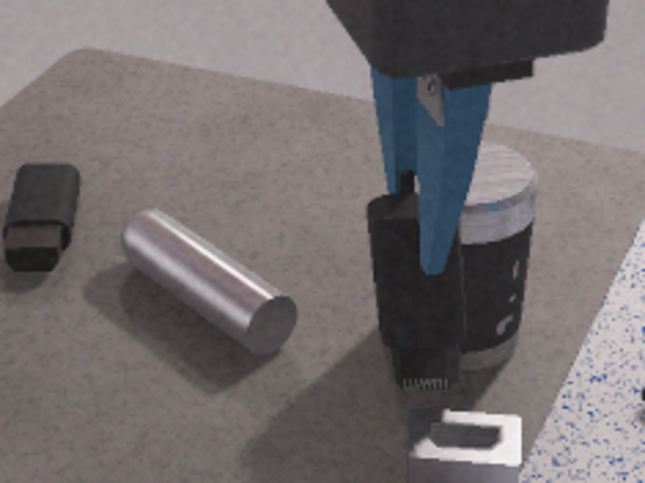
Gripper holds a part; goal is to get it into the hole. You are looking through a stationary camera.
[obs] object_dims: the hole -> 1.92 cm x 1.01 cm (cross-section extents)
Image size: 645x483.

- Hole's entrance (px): [464, 436]
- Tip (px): [427, 380]
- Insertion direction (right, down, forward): [0.01, 0.77, 0.63]
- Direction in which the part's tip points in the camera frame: [0.15, 0.79, 0.60]
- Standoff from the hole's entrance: 6 mm
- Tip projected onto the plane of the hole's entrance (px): [426, 396]
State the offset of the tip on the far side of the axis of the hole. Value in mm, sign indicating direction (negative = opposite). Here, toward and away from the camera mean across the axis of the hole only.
17
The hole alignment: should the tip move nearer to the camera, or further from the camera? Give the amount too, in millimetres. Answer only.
17 mm nearer
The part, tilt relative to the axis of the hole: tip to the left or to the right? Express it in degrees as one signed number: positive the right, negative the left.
8
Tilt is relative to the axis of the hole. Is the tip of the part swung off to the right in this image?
Yes.
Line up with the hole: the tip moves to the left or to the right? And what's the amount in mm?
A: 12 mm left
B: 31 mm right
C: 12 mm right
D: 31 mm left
C
